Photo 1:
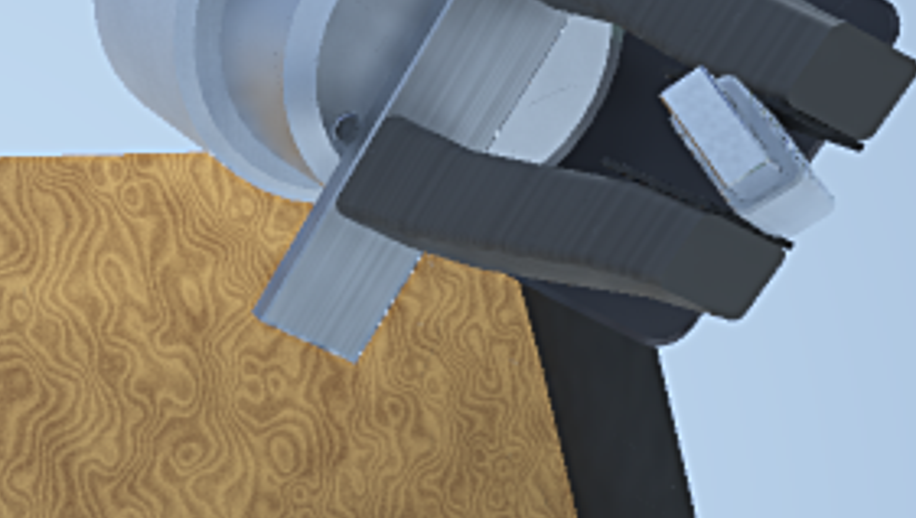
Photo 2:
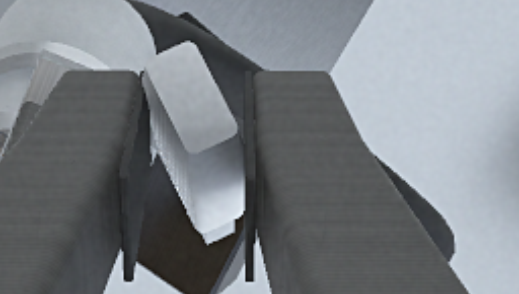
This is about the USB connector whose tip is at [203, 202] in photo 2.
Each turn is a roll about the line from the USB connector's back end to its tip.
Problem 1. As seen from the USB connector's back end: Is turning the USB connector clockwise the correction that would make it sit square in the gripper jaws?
yes

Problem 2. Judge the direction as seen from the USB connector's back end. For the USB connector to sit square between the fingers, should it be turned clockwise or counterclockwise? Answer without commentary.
clockwise

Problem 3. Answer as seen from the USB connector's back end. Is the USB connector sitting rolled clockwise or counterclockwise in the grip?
counterclockwise

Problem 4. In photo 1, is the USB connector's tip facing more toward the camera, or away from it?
toward
